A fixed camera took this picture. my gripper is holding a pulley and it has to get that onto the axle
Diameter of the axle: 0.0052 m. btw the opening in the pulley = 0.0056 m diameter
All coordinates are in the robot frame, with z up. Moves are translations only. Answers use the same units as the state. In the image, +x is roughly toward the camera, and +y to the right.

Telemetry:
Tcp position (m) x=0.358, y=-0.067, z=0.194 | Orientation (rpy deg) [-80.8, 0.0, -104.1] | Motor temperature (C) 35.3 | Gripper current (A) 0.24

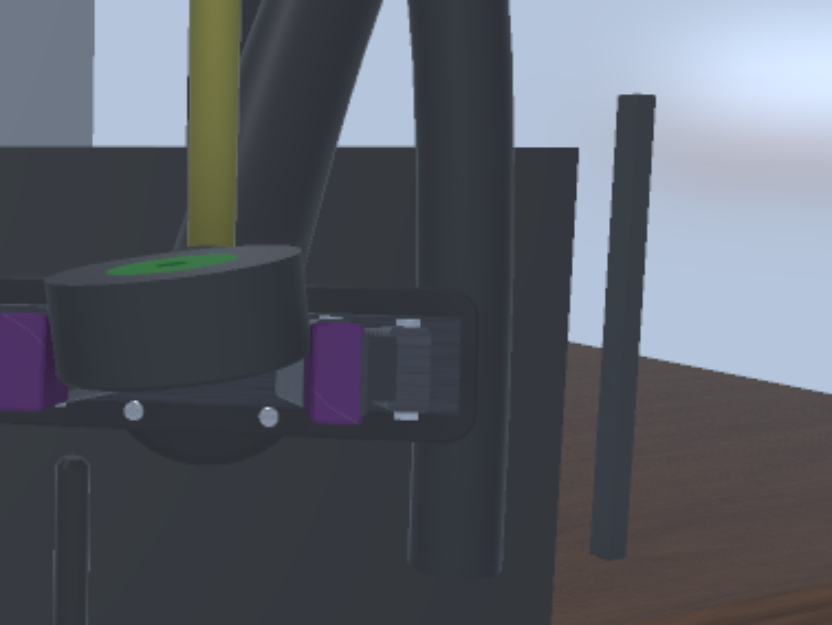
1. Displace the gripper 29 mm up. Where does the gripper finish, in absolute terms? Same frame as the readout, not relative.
x=0.358, y=-0.067, z=0.223
